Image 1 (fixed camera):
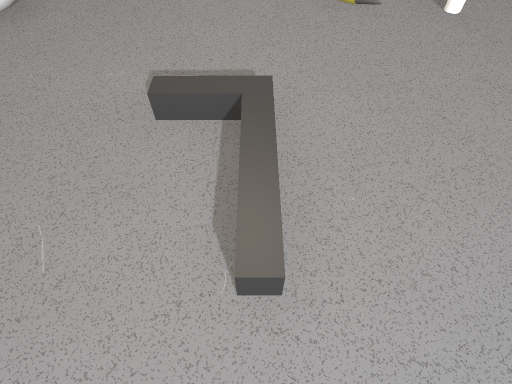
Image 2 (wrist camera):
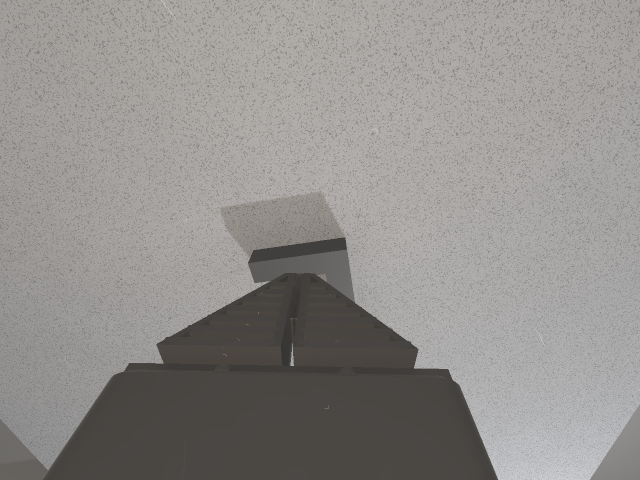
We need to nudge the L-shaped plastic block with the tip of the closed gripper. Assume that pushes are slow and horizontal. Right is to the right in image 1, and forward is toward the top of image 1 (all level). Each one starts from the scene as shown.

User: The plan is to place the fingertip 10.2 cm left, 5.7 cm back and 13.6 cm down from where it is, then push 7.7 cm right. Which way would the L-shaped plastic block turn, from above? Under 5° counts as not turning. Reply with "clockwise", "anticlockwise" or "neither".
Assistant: clockwise

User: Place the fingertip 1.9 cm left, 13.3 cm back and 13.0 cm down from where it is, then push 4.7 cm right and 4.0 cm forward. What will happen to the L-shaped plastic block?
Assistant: It slides, and turns counterclockwise by about 25° (seen from above).

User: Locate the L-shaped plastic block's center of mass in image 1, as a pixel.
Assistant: (237, 141)

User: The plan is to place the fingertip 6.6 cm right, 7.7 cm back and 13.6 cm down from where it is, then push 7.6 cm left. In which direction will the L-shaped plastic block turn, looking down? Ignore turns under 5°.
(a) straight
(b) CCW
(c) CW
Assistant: b

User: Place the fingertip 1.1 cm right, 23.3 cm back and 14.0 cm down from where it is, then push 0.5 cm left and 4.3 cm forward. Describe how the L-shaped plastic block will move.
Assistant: It slides along with almost no turn.

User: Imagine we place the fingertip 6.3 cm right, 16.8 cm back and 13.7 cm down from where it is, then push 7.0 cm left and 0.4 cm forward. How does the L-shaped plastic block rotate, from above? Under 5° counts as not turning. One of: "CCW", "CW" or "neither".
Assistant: CW
